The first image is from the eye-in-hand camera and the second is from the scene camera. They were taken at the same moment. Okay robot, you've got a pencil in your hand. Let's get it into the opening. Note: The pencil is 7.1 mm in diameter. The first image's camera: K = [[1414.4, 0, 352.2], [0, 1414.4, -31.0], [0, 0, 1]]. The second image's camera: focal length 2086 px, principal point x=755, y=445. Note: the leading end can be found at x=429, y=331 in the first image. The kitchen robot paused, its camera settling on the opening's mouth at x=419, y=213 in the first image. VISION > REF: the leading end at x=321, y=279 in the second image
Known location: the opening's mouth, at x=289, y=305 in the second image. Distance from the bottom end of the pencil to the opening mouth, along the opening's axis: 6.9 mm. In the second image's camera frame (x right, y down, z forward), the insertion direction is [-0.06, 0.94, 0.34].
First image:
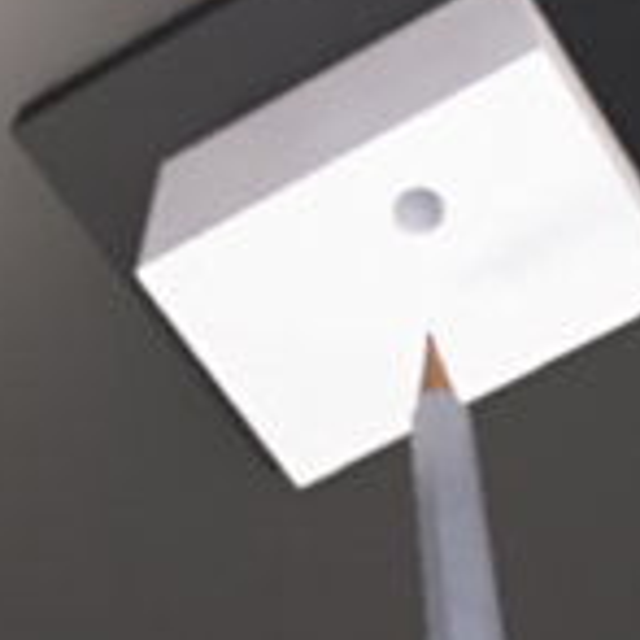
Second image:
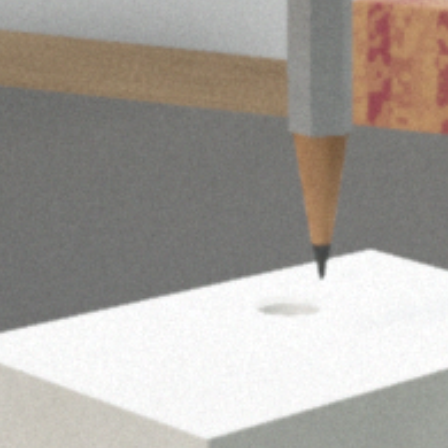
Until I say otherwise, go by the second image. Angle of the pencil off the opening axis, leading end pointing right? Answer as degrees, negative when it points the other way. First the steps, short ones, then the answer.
Leading end at x=321, y=279
20 mm back along its center line: x=320, y=100
If it were straight, that would be at x=320, y=100
The difference has a component of 0.0 px left
At about 9.42 px/mm, that's 0.0 / 9.42 = 0.0 mm
Its back end leans asin(0.0 / 20) = 0° that way
Final answer: 0
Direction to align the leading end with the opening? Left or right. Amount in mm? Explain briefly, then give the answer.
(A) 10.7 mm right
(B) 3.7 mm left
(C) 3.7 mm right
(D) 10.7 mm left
Leading end at x=321, y=279, opening at x=289, y=305
Gap along the axis ≈ 6.9 mm
Pushed straight in, it lands at x=322, y=338
Its miss has a component of 32.5 px right
Scale that way ≈ 8.86 px/mm
Offset = 32.5 / 8.86 = 3.7 mm
Final answer: B
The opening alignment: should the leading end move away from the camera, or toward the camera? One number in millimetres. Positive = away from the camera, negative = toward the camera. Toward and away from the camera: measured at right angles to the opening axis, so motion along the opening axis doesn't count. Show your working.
The second image: leading end at x=321, y=279, opening at x=289, y=305
The first image: leading end at x=429, y=331, opening at x=419, y=213
Let g be the gap along the axis, d the offset away from the second image's camera, and s the offset to the right in the second image
s ≈ 3.7 mm
In the second image it looks 3.0 mm out along the axis: 0.96 g + 0.28 d = 3.0
In the first image it looks 15.2 mm out along the axis: 0.5 g - 0.82 d + 0.27 s = 15.2
Solving: g = 6.9 mm, d = -13.1 mm
Final answer: +13.1
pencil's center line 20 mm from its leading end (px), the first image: x=440, y=429
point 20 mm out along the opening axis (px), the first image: x=429, y=297
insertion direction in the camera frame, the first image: [-0.02, -0.34, 0.94]
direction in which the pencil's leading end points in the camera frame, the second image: [-0.06, 0.94, 0.34]
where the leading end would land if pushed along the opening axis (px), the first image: x=425, y=301
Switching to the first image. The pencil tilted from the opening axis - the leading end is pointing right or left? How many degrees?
0°
